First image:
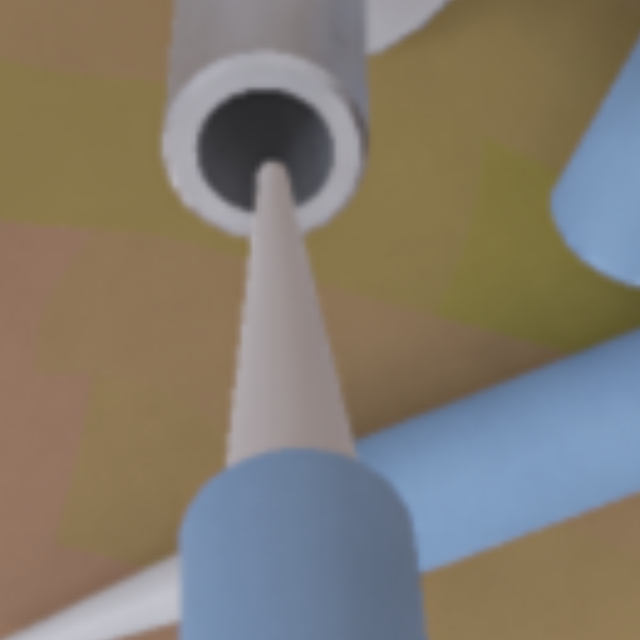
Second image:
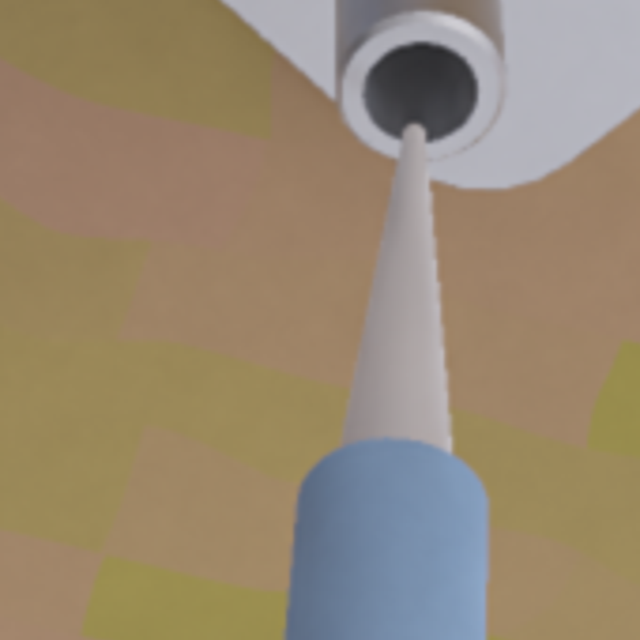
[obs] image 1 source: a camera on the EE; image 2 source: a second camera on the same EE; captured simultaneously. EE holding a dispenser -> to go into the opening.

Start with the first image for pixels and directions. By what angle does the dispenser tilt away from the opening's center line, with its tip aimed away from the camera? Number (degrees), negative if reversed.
0
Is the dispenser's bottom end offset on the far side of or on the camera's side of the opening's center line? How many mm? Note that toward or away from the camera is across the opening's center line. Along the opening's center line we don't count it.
Camera's side, 0.5 mm
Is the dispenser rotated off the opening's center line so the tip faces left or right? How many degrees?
Left, 3 deg
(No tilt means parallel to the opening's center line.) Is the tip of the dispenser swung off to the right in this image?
No.
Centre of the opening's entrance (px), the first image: (265, 152)
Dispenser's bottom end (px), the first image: (272, 174)
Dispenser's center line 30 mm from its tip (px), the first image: (297, 555)
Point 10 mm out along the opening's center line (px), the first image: (260, 262)
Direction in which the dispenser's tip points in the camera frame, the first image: [-0.05, -0.69, 0.72]
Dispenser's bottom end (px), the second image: (414, 134)
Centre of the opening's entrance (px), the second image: (420, 93)
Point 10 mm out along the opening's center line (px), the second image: (423, 207)
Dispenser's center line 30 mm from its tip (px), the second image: (391, 516)
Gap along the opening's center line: 3.0 mm
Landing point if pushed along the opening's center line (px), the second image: (413, 101)
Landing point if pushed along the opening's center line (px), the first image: (273, 142)
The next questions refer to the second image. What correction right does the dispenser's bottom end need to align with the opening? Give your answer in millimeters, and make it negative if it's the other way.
0.4
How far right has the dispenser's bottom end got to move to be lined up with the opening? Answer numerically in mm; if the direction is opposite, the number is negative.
0.4
